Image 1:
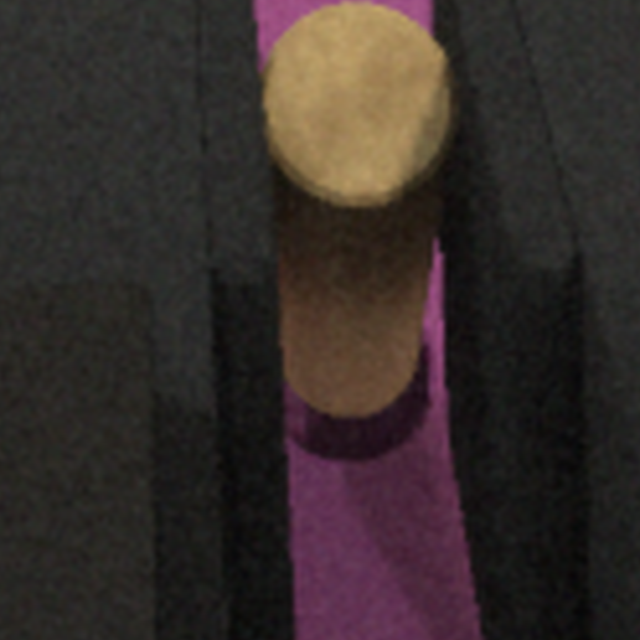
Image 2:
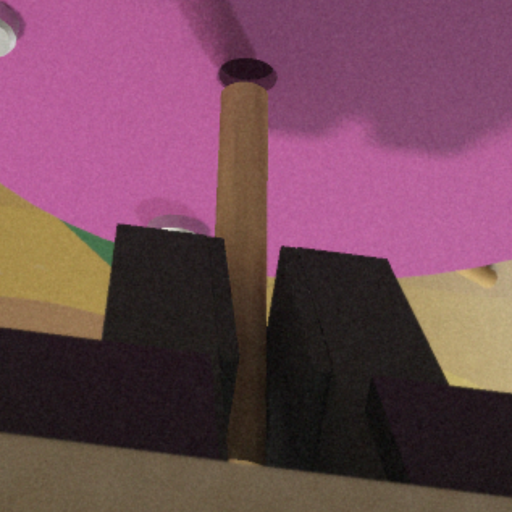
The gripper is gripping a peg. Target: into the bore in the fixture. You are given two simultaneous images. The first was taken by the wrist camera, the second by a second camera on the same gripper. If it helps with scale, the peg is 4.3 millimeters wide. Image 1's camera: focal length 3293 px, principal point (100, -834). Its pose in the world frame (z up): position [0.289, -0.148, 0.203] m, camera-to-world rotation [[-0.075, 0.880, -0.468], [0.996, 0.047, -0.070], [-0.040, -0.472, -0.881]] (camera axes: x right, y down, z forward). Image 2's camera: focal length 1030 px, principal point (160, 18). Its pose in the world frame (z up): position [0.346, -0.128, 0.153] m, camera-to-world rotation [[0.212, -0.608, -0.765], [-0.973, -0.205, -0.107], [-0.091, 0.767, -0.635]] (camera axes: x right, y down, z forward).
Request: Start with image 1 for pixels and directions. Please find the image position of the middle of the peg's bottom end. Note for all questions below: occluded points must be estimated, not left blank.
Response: (347, 342)
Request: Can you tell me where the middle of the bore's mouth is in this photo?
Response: (345, 371)
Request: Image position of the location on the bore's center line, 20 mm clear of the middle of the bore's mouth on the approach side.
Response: (366, 251)
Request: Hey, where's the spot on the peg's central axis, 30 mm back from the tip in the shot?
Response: (356, 125)
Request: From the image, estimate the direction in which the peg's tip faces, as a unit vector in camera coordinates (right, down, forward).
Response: [0.06, 0.47, 0.88]
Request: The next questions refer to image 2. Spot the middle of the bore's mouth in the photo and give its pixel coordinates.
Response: (246, 76)
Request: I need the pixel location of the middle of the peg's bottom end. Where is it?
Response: (244, 94)
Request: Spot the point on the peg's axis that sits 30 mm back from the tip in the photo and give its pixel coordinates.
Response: (235, 435)
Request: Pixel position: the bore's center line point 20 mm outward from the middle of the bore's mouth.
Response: (237, 281)
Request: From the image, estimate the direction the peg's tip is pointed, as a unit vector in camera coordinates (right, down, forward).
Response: [0.07, -0.77, 0.63]
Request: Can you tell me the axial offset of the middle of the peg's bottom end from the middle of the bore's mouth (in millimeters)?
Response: 2 mm
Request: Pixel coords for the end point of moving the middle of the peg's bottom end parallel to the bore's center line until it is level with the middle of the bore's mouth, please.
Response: (245, 80)
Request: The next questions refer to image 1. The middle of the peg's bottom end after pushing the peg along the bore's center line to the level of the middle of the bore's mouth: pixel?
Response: (345, 350)
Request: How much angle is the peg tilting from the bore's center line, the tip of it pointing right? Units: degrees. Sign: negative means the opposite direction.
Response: 1
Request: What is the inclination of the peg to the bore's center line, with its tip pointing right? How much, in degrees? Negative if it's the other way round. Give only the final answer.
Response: 1
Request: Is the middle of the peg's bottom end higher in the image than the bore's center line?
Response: Yes
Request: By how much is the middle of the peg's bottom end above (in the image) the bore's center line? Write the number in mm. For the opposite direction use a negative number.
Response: 1
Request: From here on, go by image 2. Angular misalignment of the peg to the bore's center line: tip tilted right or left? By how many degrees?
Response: Left, 1 degree
